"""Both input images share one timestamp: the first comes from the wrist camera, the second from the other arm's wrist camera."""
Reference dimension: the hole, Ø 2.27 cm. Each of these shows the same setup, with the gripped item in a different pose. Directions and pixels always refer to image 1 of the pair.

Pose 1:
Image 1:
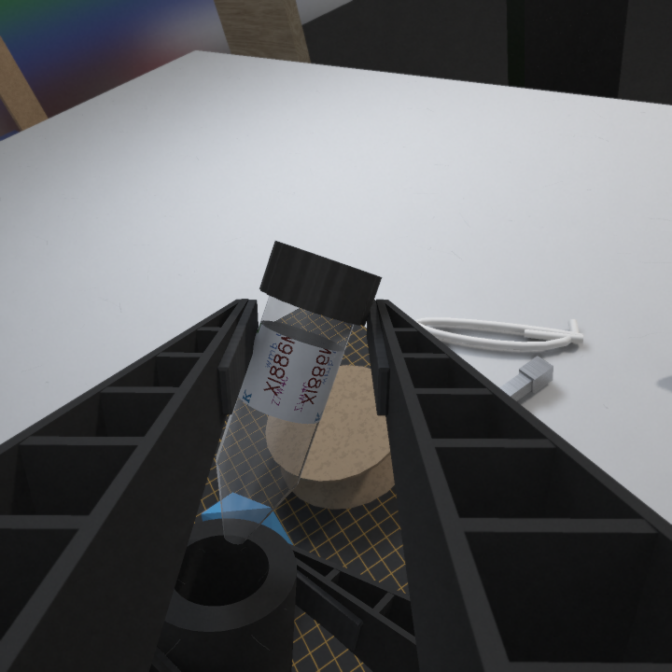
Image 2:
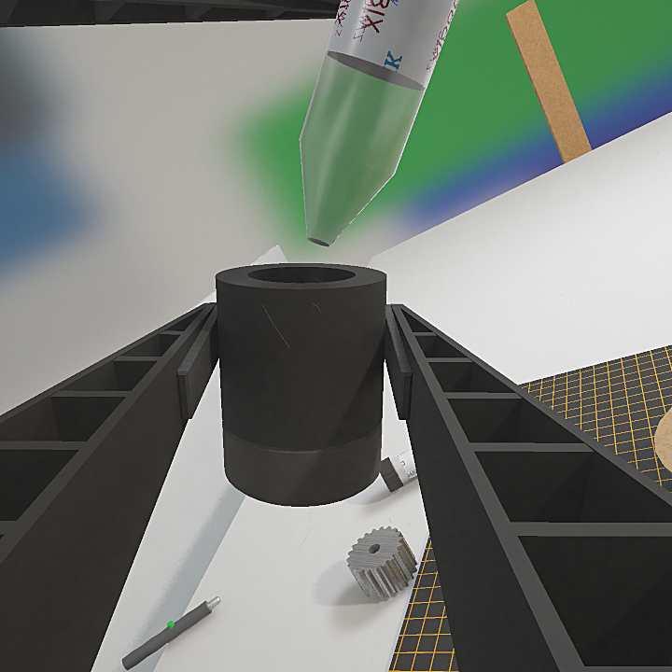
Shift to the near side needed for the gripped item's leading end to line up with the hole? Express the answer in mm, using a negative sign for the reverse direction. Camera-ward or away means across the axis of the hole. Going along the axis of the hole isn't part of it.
2
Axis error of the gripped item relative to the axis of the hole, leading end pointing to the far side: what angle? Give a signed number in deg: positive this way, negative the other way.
-9
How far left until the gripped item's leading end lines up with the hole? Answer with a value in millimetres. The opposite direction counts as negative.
3
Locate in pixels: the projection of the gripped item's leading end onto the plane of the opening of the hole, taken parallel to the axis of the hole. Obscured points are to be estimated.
[234, 561]
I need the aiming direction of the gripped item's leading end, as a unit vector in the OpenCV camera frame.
[-0.32, 0.94, 0.12]

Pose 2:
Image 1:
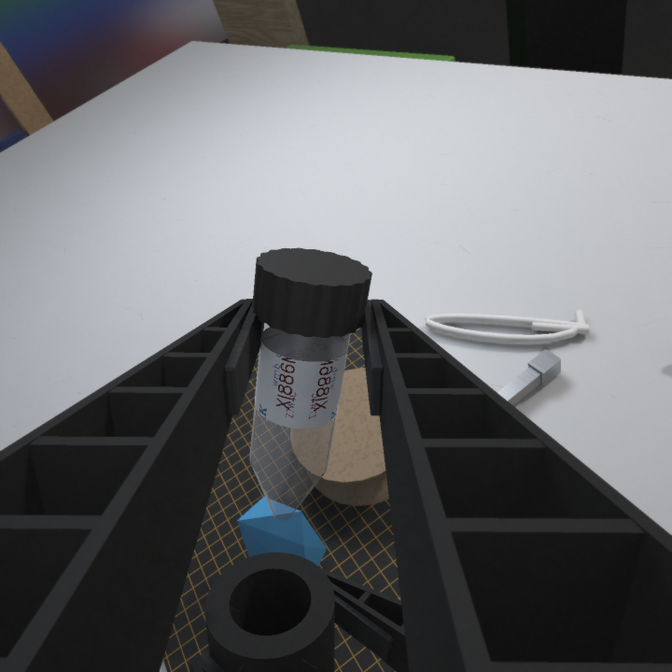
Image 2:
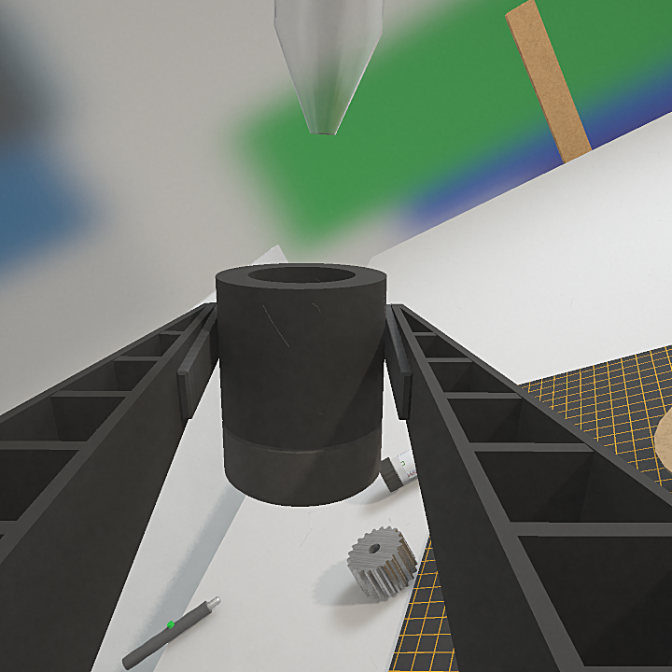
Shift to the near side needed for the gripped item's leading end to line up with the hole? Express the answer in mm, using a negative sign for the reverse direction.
2
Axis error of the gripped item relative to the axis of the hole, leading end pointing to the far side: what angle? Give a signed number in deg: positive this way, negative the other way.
3
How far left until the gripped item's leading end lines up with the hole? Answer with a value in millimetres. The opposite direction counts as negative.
4
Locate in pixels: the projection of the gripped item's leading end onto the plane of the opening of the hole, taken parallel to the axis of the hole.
[285, 593]
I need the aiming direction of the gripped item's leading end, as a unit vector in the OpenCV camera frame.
[-0.14, 0.90, 0.41]

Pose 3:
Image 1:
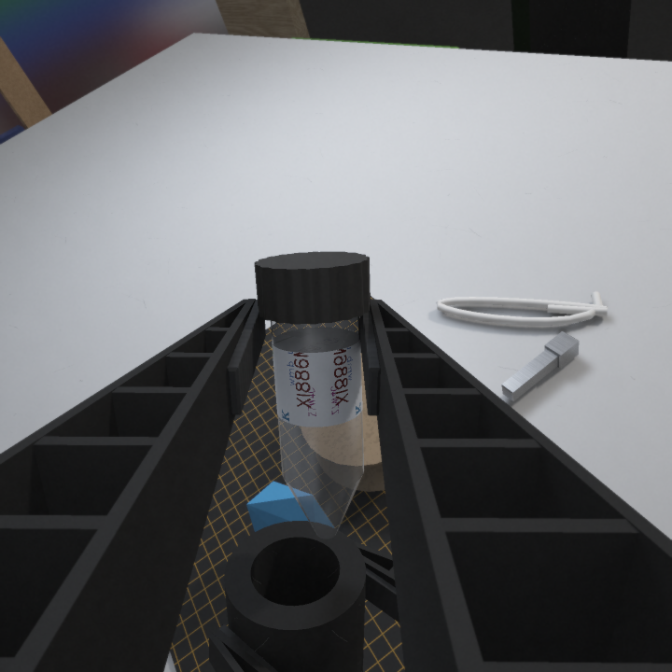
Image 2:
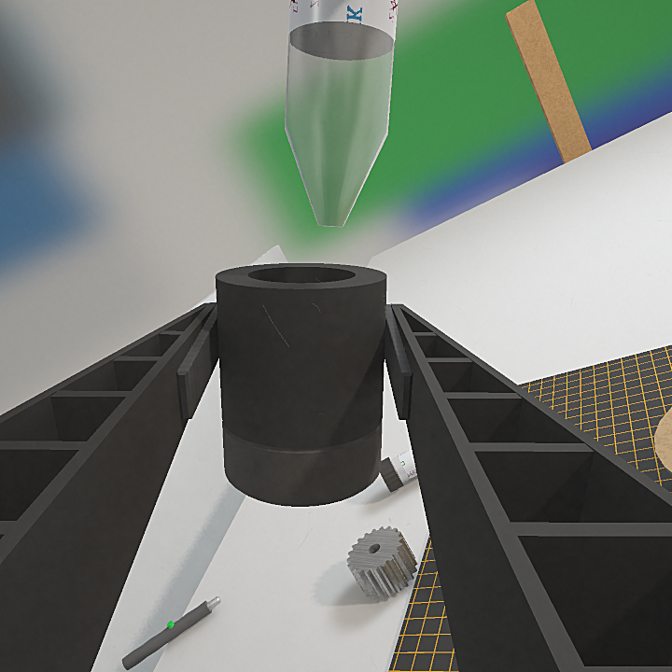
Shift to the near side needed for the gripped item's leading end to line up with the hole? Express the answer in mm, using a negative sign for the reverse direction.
1
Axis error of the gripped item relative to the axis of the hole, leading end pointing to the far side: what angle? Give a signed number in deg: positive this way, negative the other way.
-6
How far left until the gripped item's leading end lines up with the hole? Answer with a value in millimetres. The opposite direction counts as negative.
8
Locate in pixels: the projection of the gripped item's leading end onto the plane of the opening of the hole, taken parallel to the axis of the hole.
[326, 564]
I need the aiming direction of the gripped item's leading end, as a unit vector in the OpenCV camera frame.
[0.04, 0.96, 0.28]

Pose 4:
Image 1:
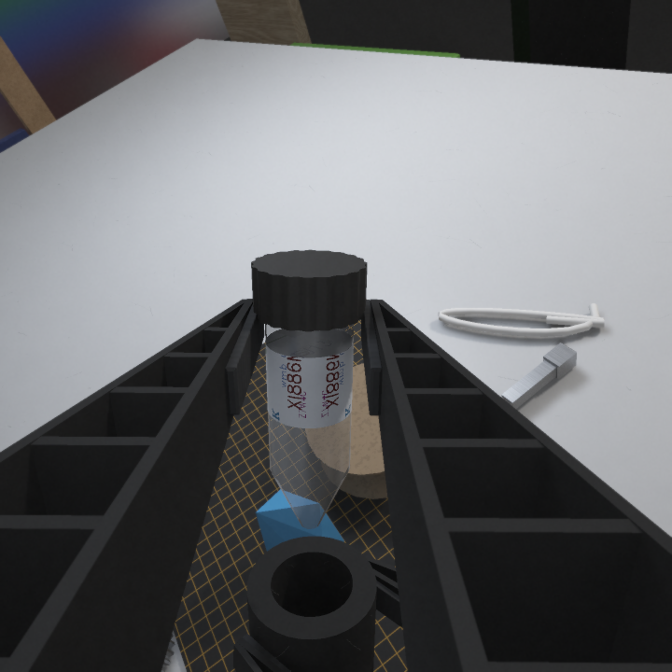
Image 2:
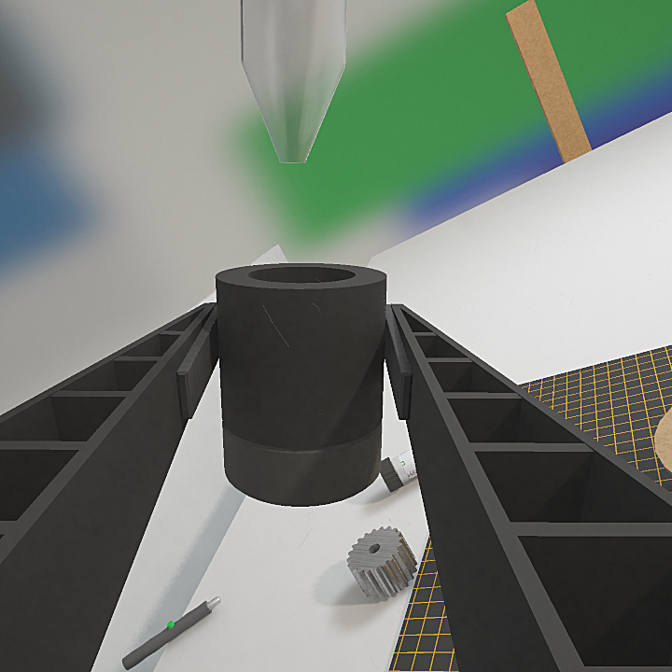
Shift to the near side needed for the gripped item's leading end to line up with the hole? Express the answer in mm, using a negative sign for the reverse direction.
-2
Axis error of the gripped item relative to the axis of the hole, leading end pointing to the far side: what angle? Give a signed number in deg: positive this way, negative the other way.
-1
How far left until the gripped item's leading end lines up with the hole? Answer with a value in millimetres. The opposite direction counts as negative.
0
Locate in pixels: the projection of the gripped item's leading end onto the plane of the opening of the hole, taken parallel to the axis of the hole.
[311, 588]
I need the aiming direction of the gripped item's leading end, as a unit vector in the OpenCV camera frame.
[-0.01, 0.93, 0.36]
